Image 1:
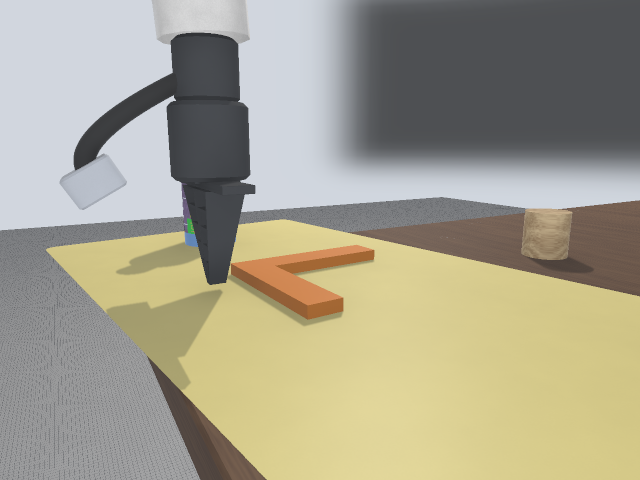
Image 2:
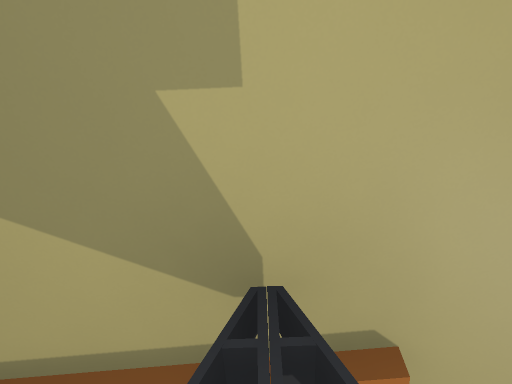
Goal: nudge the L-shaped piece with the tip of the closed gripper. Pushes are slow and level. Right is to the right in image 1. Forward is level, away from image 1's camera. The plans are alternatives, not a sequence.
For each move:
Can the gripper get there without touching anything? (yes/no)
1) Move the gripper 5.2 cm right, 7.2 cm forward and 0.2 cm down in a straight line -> no
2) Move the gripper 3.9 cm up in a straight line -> yes
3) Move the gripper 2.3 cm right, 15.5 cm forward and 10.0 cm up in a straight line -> yes
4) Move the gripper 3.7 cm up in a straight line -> yes
